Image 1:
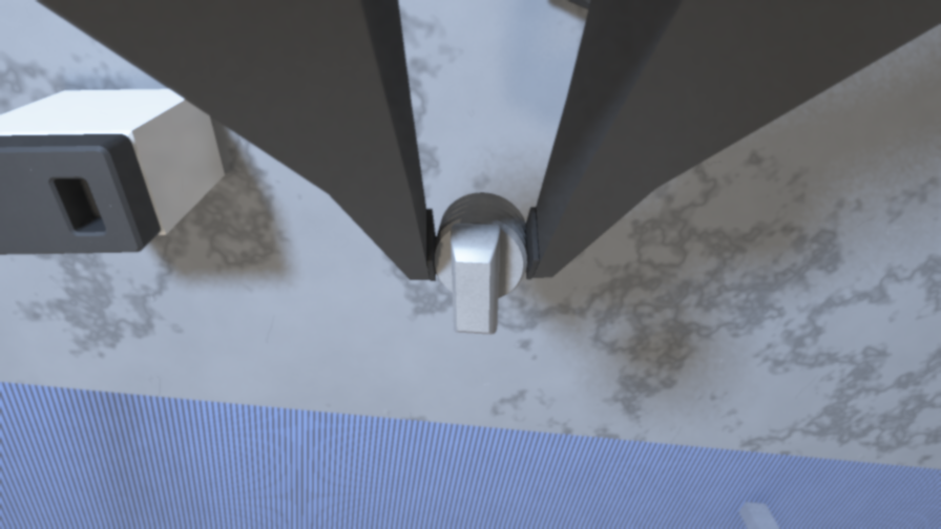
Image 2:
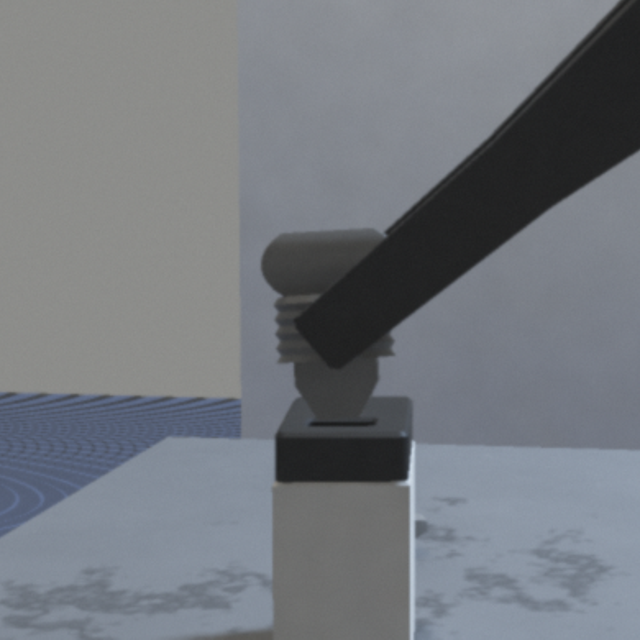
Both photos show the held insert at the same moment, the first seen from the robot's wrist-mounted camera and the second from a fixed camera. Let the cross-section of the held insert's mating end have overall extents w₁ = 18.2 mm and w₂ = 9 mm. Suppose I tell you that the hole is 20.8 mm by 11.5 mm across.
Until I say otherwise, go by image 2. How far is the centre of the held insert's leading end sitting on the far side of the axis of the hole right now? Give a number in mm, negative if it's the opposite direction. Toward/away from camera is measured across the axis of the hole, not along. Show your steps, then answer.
Image 2: tip at (339, 418), hole at (341, 422)
Image 1: tip at (487, 212), hole at (78, 207)
Let g be the gap along the axis, d the offset away from image 2's camera, and s the offset to the right in image 2
s ≈ -0.4 mm
In image 2 it looks 0.8 mm out along the axis: 0.98 g + 0.2 d = 0.8
In image 1 it looks -75.0 mm out along the axis: 0.66 g + 0.67 d - 0.34 s = -75.0
Solving: g = 29.7 mm, d = -141.4 mm
So: -141.4
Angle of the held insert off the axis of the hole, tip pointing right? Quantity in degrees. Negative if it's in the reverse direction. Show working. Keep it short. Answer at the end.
Tip at (339, 418)
30 mm back along its center line: (332, 283)
If it were straight, that would be at (339, 284)
The difference has a component of 7.0 px left
At about 4.55 px/mm, that's 7.0 / 4.55 = 1.5 mm
Its tail end leans asin(1.5 / 30) = 3° that way, so its tip points right
So: 3
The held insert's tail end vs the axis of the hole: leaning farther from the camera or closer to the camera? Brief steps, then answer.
If it were straight, the held insert would be seen about 79° from end-on
It's seen about 87° from end-on
Its tail end leans 87 - 79 = 8° farther from the camera, so its tip points closer to the camera
So: Farther
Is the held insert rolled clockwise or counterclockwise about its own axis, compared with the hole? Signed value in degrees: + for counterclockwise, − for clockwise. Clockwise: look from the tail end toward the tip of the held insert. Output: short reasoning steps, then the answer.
Across its tip, its midline runs from (319, 419) to (360, 417)
Matched to the hole, that would run from (319, 419) to (360, 417)
So it's rolled about 0°
So: 0
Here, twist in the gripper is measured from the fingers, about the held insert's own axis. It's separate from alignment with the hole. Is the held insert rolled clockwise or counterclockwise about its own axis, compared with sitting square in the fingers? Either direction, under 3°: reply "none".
none
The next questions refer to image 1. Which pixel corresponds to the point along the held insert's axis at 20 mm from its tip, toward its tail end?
(481, 248)
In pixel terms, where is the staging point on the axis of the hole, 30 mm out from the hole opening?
(19, 249)
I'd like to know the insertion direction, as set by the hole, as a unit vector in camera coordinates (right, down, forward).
[-0.02, -0.51, 0.86]
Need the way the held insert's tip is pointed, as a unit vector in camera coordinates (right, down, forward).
[0.11, -0.56, 0.82]
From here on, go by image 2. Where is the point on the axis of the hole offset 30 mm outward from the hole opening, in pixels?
(340, 327)
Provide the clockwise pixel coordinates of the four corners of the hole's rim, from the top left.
(309, 418), (375, 418), (373, 425), (306, 425)
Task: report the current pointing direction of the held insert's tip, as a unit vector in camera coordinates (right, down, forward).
[0.06, 1.00, -0.05]
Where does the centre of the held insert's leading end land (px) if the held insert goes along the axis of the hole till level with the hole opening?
(340, 547)
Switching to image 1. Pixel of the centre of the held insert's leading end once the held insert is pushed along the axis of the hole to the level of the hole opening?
(482, 175)
